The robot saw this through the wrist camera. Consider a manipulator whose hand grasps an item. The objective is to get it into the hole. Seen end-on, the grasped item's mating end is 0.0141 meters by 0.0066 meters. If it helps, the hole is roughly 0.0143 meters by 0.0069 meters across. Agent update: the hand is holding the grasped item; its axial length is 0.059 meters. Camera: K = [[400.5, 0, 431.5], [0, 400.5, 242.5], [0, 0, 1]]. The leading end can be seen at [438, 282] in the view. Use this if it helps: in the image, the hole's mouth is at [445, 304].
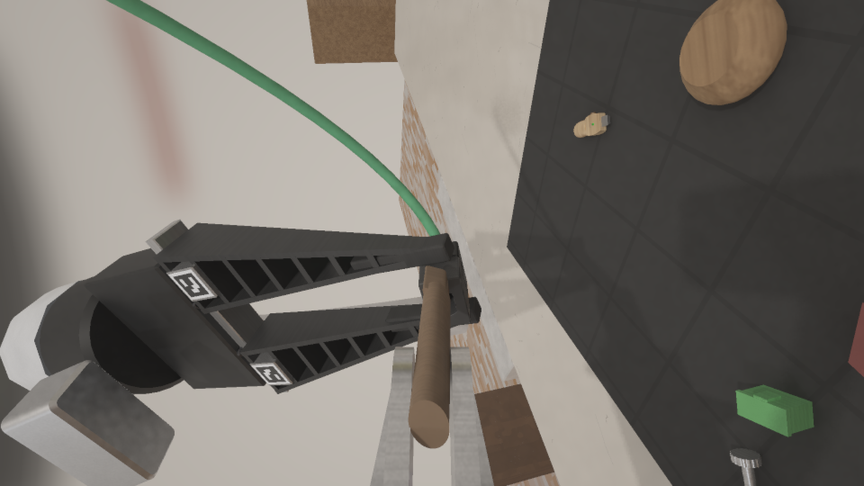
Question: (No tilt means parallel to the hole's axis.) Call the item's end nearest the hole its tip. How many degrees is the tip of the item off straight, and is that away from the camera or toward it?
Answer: 9°, away from the camera

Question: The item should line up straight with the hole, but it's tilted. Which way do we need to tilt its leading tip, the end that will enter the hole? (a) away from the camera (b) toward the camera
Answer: b

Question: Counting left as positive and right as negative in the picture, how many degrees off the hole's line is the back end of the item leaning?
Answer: 2°

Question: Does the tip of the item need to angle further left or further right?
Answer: Further left

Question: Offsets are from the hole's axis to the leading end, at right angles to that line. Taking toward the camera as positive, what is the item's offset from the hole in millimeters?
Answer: 12 mm

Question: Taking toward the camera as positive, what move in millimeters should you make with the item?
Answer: -12 mm

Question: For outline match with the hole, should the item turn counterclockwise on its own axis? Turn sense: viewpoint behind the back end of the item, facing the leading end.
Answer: Yes

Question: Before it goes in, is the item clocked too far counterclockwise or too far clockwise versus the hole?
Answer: clockwise
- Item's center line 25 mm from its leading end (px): [435, 326]
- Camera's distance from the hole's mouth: 14.6 cm
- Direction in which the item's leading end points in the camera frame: [0.05, -0.42, 0.91]
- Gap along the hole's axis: 1 mm
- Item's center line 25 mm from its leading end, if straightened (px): [437, 336]
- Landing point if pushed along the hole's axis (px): [438, 279]
